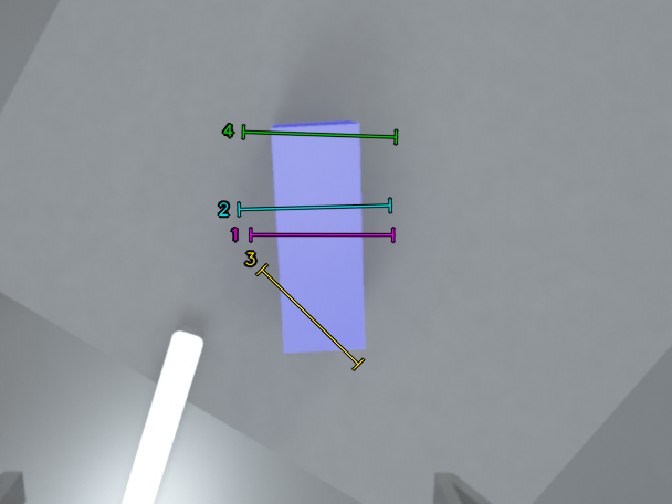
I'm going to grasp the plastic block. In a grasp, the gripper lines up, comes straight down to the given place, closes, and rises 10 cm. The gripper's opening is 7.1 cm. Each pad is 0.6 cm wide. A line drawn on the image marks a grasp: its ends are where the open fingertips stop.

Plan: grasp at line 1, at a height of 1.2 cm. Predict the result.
It's held firmly, and lifts cleanly.
